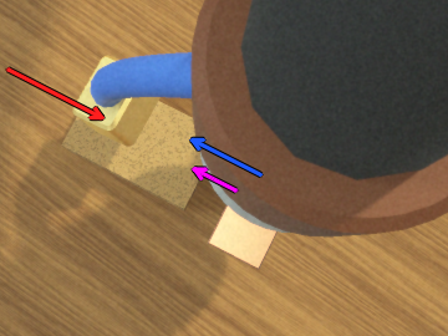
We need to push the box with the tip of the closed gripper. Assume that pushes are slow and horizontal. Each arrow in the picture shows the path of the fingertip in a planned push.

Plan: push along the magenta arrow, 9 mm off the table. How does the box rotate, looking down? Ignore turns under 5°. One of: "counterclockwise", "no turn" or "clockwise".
no turn
